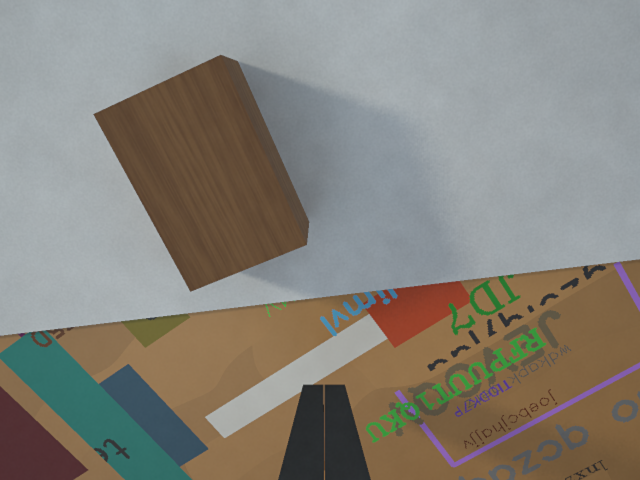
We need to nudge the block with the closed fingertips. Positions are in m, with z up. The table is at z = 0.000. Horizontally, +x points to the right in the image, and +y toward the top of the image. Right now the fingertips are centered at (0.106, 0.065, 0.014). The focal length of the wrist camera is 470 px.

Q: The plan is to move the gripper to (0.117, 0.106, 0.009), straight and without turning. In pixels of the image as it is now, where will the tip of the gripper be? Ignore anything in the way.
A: (359, 278)

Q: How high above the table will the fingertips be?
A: 0.009 m

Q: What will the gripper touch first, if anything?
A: Nothing
